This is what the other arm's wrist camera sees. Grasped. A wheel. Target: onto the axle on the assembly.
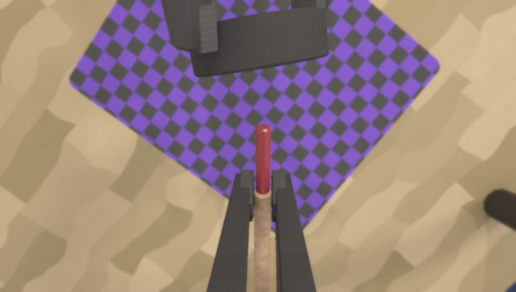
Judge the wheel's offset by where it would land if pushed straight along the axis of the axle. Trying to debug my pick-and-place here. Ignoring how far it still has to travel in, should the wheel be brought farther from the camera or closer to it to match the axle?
Closer
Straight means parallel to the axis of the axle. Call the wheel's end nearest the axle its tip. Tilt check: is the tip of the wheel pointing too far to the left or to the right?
right
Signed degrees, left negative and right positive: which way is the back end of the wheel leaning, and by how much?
-9°
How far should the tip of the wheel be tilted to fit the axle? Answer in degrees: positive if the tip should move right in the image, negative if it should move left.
-9°
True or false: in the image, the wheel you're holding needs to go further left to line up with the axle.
False
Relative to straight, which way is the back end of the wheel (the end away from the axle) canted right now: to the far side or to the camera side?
Far side
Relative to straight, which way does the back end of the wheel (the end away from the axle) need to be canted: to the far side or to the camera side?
Camera side
